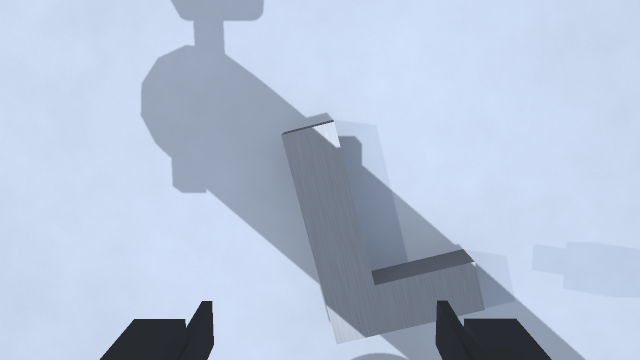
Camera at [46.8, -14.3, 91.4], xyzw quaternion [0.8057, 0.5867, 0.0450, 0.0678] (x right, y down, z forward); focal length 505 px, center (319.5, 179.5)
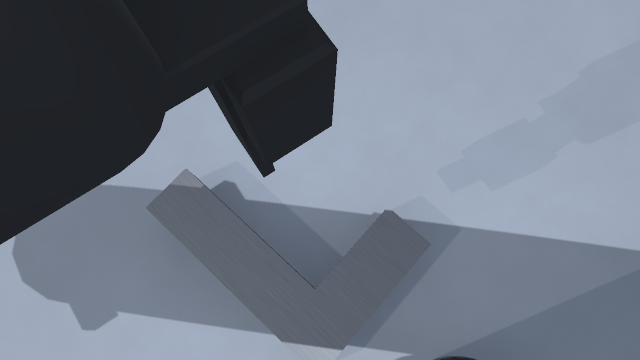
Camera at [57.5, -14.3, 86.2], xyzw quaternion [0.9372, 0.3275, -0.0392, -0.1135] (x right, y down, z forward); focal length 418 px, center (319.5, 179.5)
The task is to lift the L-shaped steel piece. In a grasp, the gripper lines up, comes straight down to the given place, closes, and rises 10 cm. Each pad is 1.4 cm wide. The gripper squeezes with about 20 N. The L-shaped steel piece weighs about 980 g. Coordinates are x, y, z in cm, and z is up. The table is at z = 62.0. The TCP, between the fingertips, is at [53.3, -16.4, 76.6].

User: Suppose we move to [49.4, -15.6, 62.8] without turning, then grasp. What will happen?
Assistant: It swings in the fingers, since they grip too far from its center of mass.

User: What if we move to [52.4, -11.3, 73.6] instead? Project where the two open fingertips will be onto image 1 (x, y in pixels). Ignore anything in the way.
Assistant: [354, 221] and [546, 220]

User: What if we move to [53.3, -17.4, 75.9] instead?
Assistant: [188, 321] and [400, 320]
